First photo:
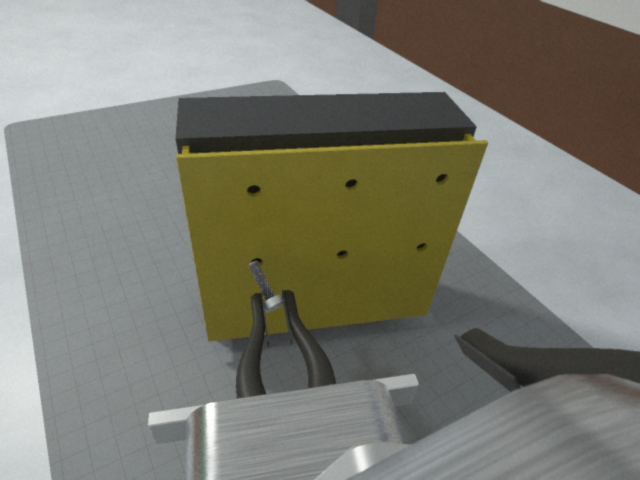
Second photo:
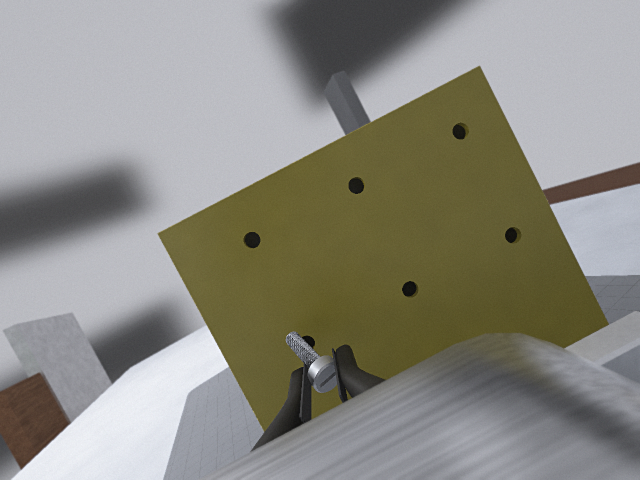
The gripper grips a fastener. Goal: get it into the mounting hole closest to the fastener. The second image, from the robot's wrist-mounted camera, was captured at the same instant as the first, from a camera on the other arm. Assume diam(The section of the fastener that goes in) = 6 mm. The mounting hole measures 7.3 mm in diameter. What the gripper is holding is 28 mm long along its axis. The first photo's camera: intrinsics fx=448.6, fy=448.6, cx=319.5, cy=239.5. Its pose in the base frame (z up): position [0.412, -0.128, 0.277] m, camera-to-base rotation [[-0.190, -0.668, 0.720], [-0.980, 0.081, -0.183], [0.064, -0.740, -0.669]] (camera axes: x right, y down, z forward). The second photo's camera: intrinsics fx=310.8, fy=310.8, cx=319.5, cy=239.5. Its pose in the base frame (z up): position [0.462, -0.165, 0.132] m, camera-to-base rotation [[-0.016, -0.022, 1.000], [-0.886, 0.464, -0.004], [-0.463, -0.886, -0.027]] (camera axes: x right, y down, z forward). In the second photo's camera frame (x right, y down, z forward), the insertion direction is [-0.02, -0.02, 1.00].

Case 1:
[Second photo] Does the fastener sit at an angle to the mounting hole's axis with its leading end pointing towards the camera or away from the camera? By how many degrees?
11° towards
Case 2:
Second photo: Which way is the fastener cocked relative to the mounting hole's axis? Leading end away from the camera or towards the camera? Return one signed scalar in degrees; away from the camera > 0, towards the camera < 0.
-11
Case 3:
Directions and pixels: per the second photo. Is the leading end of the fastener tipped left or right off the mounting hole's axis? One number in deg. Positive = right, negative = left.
-32
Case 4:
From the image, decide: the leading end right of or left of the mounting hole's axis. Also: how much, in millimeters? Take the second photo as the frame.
6.6 mm left
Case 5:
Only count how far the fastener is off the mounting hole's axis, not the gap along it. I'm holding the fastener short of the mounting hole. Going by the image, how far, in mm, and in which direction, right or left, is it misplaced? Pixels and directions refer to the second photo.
6.6 mm, left
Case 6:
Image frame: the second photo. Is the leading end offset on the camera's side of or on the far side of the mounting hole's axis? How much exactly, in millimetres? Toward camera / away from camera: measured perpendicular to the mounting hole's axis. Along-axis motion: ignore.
4.6 mm to the camera's side
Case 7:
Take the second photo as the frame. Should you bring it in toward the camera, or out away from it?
Out away from it
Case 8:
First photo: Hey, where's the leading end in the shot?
(252, 263)
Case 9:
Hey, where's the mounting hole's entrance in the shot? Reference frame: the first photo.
(256, 262)
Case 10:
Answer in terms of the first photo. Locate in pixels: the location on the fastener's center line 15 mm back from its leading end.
(264, 287)
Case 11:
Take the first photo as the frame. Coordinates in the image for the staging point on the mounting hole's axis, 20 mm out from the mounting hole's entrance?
(260, 288)
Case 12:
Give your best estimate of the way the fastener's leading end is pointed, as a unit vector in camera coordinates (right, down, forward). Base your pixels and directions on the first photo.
[-0.47, -0.85, 0.24]
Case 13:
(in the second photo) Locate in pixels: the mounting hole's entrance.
(306, 343)
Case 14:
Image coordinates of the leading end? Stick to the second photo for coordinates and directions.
(291, 337)
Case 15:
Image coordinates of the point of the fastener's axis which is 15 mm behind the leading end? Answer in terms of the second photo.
(310, 357)
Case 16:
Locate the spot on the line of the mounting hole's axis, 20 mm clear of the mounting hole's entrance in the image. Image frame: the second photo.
(305, 362)
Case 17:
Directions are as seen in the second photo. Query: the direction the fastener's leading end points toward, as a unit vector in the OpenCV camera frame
[-0.53, -0.24, 0.82]
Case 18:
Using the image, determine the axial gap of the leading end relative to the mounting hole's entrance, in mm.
8.1
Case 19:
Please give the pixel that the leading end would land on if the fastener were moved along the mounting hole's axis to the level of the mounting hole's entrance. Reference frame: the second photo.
(293, 331)
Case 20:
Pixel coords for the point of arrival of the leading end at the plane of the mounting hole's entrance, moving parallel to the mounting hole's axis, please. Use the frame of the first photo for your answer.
(251, 253)
